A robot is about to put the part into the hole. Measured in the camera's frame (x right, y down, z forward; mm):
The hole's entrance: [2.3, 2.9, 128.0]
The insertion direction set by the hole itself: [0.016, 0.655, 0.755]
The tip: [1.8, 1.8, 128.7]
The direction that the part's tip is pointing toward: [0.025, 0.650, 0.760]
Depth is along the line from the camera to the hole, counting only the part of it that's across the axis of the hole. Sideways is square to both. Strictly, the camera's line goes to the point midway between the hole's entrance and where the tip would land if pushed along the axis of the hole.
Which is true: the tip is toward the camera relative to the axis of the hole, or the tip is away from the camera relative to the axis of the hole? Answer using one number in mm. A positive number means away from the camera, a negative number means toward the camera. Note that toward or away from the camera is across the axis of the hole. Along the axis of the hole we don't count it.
1.3
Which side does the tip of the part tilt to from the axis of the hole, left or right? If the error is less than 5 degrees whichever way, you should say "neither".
neither
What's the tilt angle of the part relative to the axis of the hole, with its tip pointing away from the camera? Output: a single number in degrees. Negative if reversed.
0
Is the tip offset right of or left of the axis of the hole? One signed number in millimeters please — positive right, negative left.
-0.5
